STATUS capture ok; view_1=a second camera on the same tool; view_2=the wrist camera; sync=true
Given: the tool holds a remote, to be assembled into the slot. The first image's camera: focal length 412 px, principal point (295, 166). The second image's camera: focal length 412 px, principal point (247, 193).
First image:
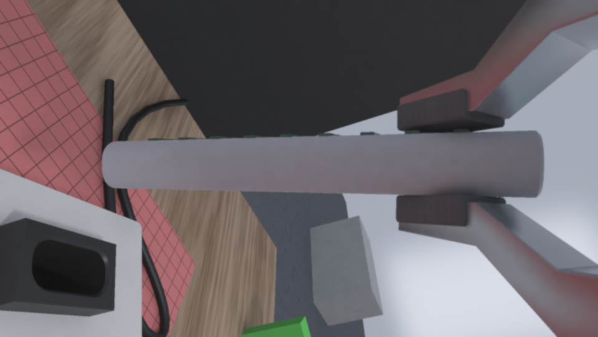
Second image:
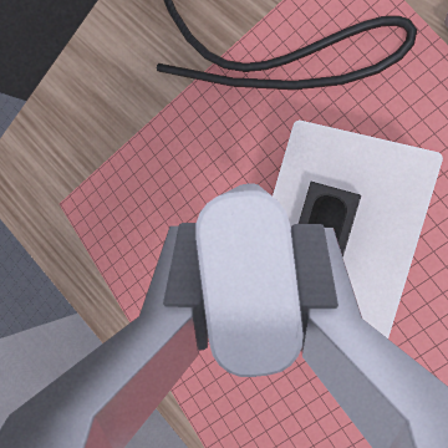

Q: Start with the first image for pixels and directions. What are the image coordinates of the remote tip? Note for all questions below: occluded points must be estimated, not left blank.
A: (134, 164)
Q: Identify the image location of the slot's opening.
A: (74, 267)
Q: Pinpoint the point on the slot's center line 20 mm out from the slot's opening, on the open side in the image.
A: (120, 255)
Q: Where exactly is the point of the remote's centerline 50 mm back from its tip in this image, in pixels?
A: (255, 164)
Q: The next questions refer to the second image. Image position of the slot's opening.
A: (323, 226)
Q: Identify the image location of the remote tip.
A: (250, 216)
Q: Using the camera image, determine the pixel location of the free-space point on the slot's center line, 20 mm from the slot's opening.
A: (318, 227)
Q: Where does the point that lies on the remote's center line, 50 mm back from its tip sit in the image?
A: (250, 229)
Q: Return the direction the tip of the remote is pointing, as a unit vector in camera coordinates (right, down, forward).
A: [0.01, -0.03, 1.00]
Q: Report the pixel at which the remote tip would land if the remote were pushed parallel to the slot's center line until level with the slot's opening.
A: (265, 216)
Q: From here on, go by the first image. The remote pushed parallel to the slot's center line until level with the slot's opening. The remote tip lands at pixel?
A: (72, 184)
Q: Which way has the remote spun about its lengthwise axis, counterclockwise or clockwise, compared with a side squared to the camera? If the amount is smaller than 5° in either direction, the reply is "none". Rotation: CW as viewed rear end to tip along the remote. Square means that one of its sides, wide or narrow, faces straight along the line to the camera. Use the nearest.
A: none
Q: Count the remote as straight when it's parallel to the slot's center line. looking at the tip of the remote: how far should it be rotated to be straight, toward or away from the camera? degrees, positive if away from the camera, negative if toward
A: -8°
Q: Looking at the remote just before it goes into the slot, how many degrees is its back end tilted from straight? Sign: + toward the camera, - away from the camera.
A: +8°
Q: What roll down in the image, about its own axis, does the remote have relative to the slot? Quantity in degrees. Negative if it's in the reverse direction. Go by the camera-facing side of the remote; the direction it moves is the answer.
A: +23
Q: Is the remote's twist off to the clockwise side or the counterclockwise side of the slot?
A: counterclockwise
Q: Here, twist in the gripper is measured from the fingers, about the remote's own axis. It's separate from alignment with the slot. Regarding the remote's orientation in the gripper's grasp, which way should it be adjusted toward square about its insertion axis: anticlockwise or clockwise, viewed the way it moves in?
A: Clockwise
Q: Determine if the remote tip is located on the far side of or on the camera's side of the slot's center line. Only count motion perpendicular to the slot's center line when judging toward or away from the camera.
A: Far side
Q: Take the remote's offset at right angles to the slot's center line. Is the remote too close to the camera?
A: No.
